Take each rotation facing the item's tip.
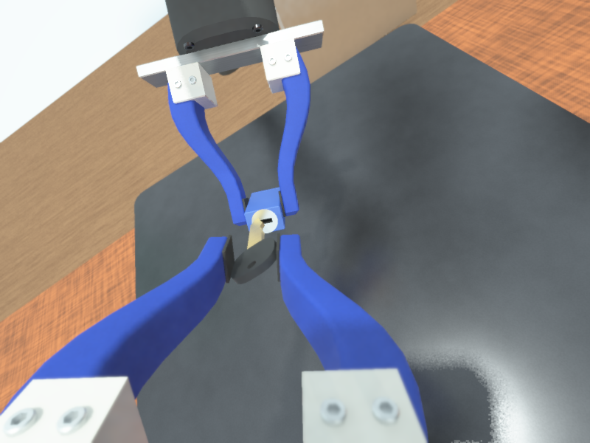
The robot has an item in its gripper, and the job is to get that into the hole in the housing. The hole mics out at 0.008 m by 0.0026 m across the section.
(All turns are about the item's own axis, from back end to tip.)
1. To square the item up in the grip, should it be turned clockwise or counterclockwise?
counterclockwise
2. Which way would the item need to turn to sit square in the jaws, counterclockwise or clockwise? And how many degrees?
counterclockwise, 32°
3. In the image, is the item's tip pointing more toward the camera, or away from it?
away
